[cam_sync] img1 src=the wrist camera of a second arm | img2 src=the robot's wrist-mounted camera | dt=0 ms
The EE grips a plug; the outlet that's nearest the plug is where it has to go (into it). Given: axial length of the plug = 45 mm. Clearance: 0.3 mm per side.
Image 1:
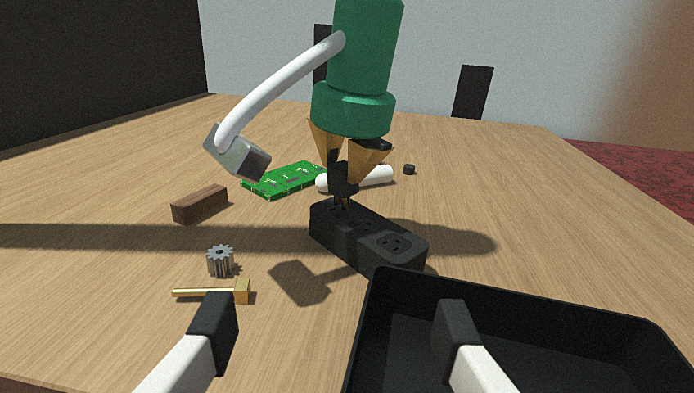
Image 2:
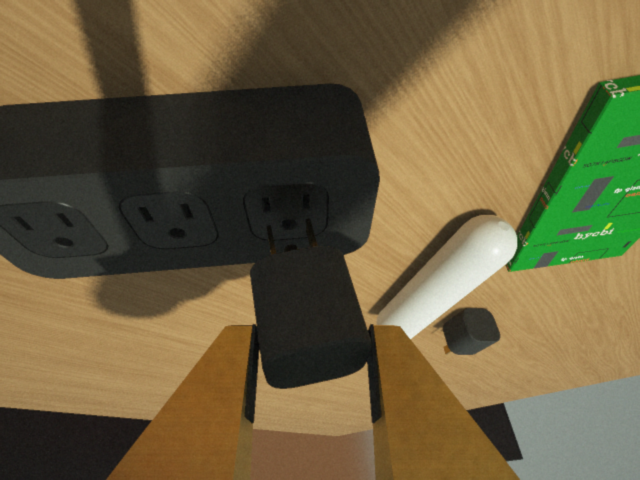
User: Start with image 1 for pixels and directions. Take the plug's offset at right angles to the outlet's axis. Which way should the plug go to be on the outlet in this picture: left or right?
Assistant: left

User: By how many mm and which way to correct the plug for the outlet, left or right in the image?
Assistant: 5 mm left

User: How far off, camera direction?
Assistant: 5 mm too far from the camera.

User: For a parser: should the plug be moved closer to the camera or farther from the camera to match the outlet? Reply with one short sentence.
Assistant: It should be moved closer to the camera.

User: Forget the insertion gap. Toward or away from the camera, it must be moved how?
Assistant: Toward the camera

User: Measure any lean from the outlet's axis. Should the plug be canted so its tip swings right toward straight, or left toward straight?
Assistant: Left

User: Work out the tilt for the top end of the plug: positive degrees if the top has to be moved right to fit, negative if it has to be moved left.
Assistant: +7°

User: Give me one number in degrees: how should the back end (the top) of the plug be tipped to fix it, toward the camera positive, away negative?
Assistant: +3°
